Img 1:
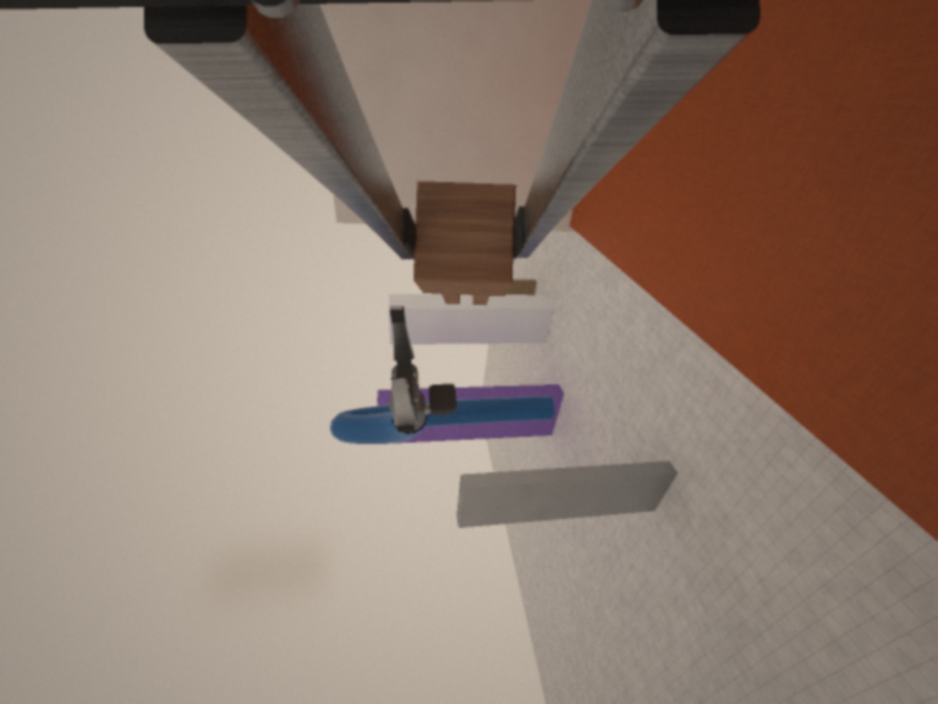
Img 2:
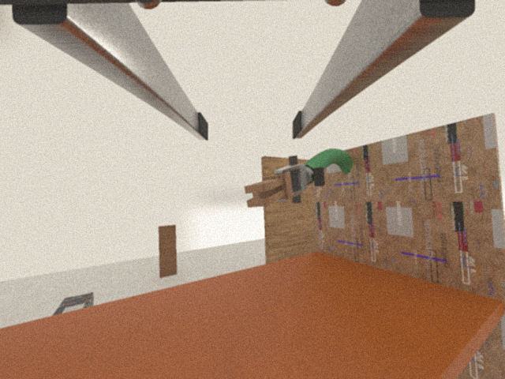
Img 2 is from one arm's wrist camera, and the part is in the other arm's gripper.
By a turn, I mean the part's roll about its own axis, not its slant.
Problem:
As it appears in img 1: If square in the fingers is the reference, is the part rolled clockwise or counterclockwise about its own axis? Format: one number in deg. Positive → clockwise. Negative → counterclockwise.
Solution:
3.1
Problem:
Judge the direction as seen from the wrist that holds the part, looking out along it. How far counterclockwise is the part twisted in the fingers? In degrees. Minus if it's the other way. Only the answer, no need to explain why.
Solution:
-3.1
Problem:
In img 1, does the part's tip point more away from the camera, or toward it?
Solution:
Away
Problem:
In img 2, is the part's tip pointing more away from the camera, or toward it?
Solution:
Toward
